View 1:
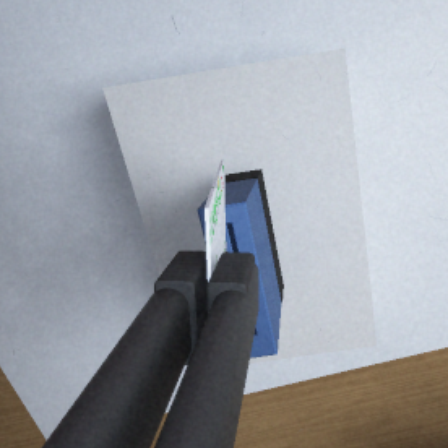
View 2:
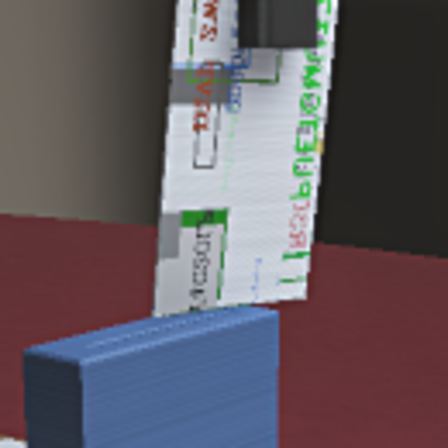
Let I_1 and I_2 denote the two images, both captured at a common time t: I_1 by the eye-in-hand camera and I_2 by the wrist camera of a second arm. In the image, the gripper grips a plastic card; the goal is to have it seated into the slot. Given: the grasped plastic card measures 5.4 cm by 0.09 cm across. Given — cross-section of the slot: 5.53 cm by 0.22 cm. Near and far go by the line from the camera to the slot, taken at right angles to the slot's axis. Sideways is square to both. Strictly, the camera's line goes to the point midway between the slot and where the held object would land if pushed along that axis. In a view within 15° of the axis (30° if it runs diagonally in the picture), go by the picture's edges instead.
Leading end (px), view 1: (224, 224)
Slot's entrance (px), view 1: (242, 282)
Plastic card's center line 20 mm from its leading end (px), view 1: (222, 238)
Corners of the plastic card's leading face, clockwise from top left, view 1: (221, 162), (224, 162), (227, 280), (224, 280)
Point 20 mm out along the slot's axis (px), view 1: (236, 302)
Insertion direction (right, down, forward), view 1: [-0.03, -0.37, 0.93]
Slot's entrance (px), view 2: (168, 326)
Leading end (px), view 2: (231, 306)
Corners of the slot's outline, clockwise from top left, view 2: (90, 345), (232, 309), (238, 310), (96, 346)
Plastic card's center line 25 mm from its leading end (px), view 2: (240, 218)
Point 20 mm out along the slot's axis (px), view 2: (168, 250)
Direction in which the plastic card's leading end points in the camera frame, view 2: [-0.07, 0.89, 0.44]
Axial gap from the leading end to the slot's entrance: 1 mm
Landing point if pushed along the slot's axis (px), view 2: (231, 309)
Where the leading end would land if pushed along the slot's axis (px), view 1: (224, 224)

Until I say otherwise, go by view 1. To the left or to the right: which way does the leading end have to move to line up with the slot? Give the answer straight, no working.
Right

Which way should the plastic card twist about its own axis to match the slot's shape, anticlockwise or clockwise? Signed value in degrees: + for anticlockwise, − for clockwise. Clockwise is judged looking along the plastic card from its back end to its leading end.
11.1

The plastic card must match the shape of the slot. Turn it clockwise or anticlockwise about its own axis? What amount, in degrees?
Anticlockwise, 11.1°

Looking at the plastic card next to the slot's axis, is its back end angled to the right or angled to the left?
Right

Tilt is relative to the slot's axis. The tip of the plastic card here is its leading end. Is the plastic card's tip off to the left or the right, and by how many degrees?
The left, 5.9°

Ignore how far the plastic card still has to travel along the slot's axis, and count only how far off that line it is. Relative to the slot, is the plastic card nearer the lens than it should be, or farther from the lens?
Nearer

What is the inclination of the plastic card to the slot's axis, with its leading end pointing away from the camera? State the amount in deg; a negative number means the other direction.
3.6

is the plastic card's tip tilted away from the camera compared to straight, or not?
yes

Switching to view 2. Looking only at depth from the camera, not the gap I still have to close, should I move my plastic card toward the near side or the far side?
Toward the near side.
